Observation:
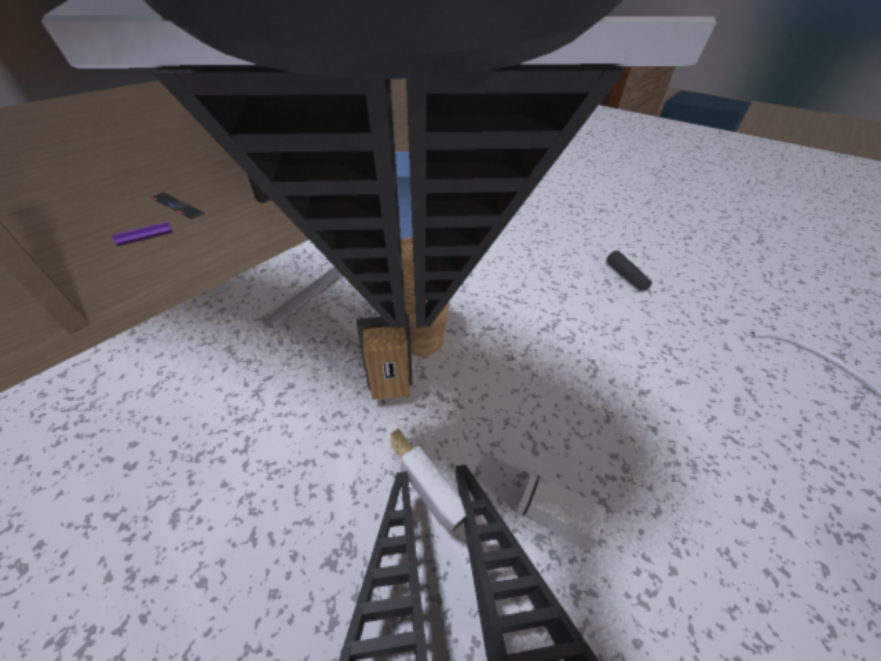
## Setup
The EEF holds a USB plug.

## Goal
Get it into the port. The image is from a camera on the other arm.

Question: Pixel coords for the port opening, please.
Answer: [389, 370]
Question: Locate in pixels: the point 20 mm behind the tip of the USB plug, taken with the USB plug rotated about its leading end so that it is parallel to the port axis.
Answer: [397, 480]
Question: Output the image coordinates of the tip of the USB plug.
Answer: [394, 437]
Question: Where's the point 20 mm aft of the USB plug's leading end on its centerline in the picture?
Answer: [420, 471]
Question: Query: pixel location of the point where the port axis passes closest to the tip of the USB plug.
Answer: [394, 437]
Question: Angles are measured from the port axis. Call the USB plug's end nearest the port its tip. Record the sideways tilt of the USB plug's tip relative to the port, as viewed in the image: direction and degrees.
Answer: Left, 30°
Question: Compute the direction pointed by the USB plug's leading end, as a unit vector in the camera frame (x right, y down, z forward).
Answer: [-0.61, -0.59, 0.52]
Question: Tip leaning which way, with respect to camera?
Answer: Toward the camera.
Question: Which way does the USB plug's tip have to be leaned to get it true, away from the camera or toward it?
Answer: Away
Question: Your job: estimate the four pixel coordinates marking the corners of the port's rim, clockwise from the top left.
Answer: [383, 363], [393, 362], [395, 377], [385, 378]
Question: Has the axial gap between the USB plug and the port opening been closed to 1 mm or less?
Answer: no
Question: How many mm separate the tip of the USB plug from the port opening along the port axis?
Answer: 39.1 mm
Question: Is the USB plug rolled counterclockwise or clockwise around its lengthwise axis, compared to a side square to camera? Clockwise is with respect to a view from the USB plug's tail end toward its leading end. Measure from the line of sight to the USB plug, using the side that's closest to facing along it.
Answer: clockwise
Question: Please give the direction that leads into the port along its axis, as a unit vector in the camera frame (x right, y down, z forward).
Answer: [-0.15, -0.70, 0.70]
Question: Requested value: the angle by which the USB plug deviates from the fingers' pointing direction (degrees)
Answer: 30
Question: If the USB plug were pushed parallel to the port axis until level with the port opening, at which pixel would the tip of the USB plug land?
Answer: [389, 370]
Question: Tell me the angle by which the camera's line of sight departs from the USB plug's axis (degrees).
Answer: 67
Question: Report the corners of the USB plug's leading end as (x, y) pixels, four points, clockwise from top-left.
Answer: [390, 433], [398, 427], [398, 440], [390, 446]
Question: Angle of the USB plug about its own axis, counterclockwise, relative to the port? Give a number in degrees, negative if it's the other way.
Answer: -3
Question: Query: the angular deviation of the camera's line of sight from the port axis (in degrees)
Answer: 51
